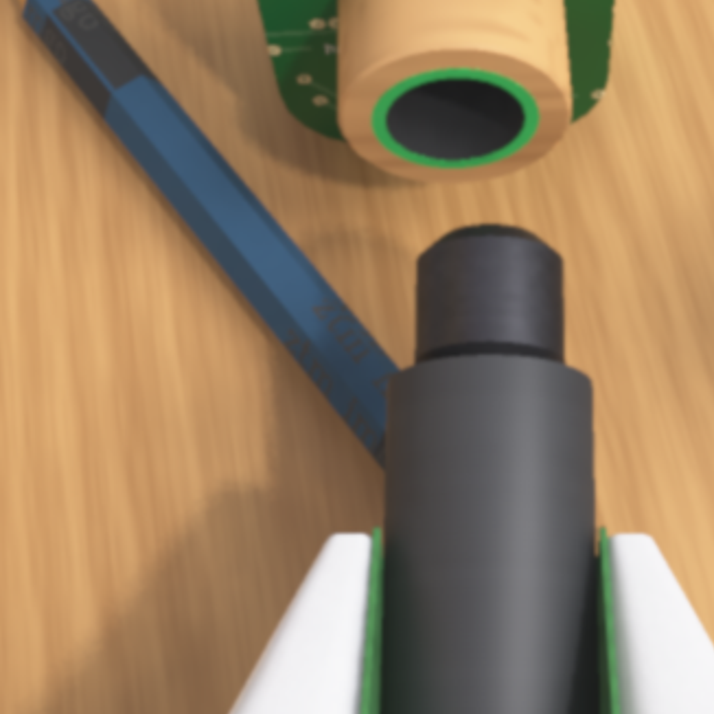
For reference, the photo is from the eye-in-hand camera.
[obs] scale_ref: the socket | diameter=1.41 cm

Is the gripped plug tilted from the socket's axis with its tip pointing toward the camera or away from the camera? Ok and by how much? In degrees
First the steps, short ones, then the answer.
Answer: If it were straight, the gripped plug would be seen about 59° from end-on
It's seen about 68° from end-on
Its tail end leans 68 - 59 = 9° away from the camera, so its tip points toward the camera
Answer: toward, 9°
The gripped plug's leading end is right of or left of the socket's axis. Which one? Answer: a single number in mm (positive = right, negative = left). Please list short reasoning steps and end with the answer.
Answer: Tip at (489,243), socket at (455,120)
Gap along the axis ≈ 16.2 mm
Pushed straight in, it lands at (483,103)
Its miss has a component of 28.3 px right
Scale that way ≈ 10.04 px/mm
Offset = 28.3 / 10.04 = 2.8 mm
Answer: 2.8
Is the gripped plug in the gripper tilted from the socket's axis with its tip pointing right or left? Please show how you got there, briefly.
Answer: Tip at (489,243)
30 mm back along its center line: (489,562)
If it were straight, that would be at (504,547)
The difference has a component of 15.1 px left
At about 11.65 px/mm, that's 15.1 / 11.65 = 1.3 mm
Its tail end leans asin(1.3 / 30) = 2° that way, so its tip points right
Answer: right
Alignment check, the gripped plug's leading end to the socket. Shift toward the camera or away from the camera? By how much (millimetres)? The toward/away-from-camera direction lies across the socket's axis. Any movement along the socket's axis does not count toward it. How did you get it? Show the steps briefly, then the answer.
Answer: Tip at (489,243), socket at (455,120)
Gap along the axis ≈ 16.2 mm
Pushed straight in, it lands at (483,103)
Its miss has a component of 16.2 px toward the camera
Scale that way ≈ 6.02 px/mm
Offset = 16.2 / 6.02 = 2.7 mm
Answer: away, 2.7 mm
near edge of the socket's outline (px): (453,77)
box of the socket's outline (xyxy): [385, 77, 524, 160]
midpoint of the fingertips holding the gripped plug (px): (489,566)
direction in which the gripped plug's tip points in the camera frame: [0.00, -0.95, 0.32]
